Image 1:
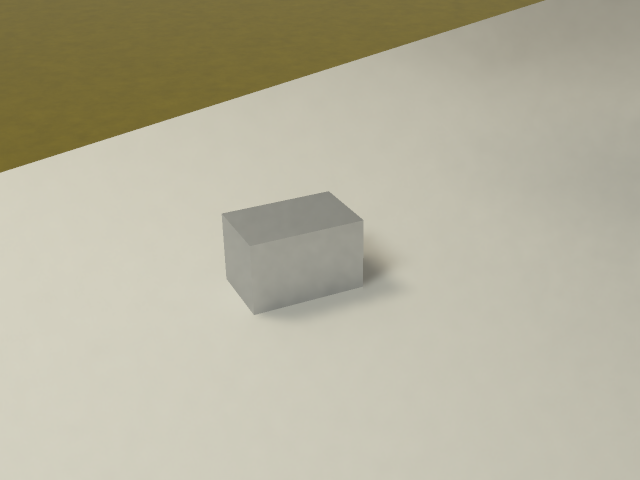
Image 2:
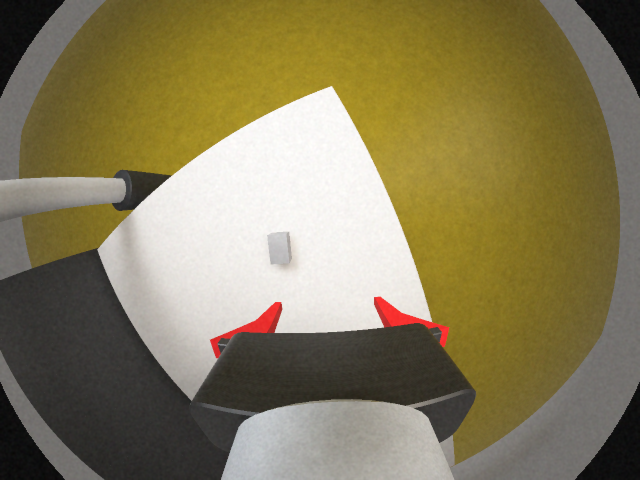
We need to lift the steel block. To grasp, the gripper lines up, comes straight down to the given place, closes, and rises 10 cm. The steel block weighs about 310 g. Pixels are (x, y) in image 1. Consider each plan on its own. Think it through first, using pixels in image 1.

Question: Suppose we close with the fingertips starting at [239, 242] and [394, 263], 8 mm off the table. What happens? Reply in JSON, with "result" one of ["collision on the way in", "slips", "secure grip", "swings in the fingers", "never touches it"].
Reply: Way in: clear.
The fingers overlap it by 21 mm from their tips.
They meet a corner or a slope.
That's too steep for friction to hold.
Answer: {"result": "slips"}

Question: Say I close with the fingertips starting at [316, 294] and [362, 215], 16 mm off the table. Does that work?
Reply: Way in: clear.
The fingers overlap it by 13 mm from their tips.
They meet a corner or a slope.
That's too steep for friction to hold.
Answer: No.

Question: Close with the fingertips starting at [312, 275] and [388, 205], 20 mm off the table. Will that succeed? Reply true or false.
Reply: Way in: clear.
The fingers overlap it by 9 mm from their tips.
They only catch its edge, so the first finger pushes it aside.
Answer: false

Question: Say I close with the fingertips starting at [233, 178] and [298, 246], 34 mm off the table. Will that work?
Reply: Way in: clear.
Between the pads: nothing. They close 5 mm short of it.
Answer: No

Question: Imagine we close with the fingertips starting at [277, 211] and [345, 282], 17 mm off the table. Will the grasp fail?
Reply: Way in: clear.
The fingers overlap it by 12 mm from their tips.
Width at the pads: 29 mm
Once gripped, the pads press on it head-on.
Weight: about 310 g
Center of mass: [292, 250], 6 mm horizontally from the middle of where it's gripped
The pads can hold that.
Answer: No.

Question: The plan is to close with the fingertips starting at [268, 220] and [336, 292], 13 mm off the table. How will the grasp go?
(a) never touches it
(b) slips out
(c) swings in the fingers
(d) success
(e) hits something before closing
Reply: Way in: clear.
The fingers overlap it by 16 mm from their tips.
Width at the pads: 29 mm
Once gripped, the pads press on it head-on.
Weight: about 310 g
Center of mass: [292, 250], 3 mm horizontally from the middle of where it's gripped
The pads can hold that.
Answer: d
